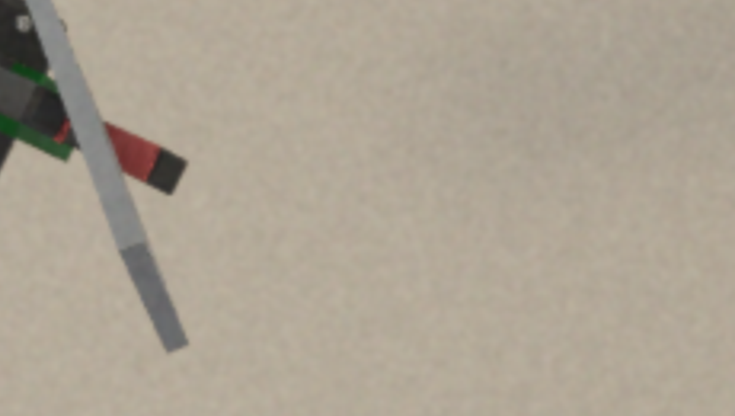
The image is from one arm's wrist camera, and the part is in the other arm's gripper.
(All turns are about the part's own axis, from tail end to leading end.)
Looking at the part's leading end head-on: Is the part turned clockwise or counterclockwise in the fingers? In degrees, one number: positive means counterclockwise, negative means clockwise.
-30.2
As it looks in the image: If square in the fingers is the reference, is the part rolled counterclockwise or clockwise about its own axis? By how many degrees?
30.2° clockwise
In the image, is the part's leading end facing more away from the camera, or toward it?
Toward
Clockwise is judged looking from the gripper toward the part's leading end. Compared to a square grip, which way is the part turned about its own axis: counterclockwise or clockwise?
Counterclockwise
